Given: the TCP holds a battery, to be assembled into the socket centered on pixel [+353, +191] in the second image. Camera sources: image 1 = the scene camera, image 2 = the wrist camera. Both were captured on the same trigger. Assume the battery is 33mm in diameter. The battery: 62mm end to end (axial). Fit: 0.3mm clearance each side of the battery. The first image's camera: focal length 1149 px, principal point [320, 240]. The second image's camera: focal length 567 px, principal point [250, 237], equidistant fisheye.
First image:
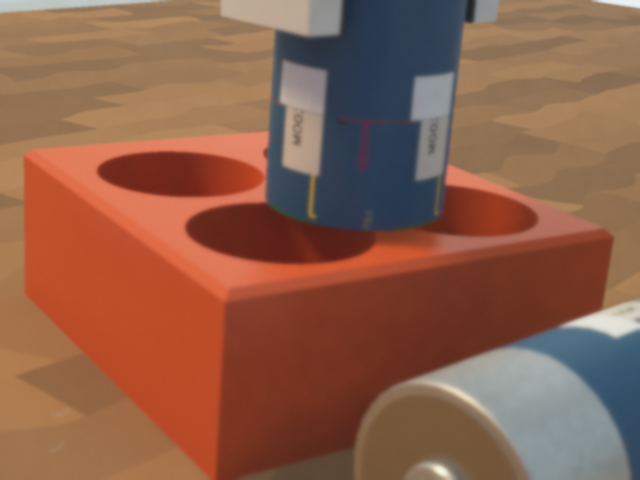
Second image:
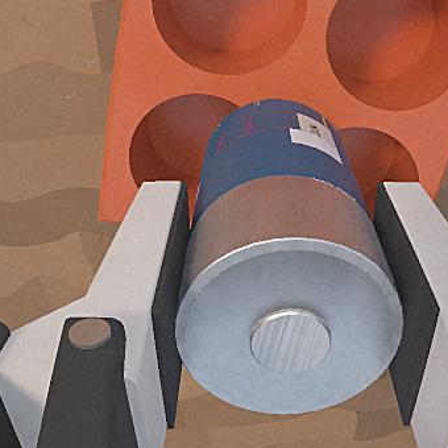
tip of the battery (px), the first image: [353, 203]
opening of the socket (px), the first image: [451, 208]
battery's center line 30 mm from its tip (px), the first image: [367, 41]
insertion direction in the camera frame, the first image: [-0.08, 0.94, 0.32]
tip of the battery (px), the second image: [274, 165]
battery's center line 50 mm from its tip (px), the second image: [286, 293]
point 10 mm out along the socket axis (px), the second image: [360, 210]
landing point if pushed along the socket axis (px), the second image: [274, 162]
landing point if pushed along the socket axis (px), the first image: [352, 214]
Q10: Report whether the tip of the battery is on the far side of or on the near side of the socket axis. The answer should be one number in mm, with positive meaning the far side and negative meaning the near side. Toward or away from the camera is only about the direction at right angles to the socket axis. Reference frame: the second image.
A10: -12.6
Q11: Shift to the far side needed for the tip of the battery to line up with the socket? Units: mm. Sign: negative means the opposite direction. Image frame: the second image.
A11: +12.6
